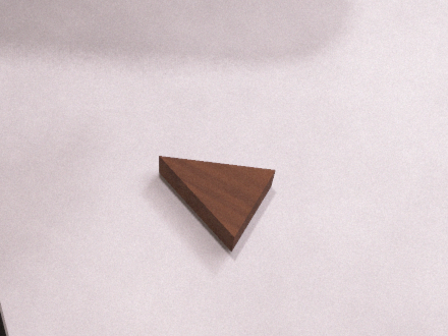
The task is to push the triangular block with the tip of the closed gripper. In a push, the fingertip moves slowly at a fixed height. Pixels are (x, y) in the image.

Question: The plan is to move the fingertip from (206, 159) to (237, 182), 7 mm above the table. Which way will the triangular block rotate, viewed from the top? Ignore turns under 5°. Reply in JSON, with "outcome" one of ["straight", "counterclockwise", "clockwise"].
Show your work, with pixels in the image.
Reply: In the image, it goes mostly right.
The center of mass is at (221, 195).
The push's line passes above the center of mass.
Pushing right, above the center of mass, turns it clockwise.
Answer: {"outcome": "clockwise"}
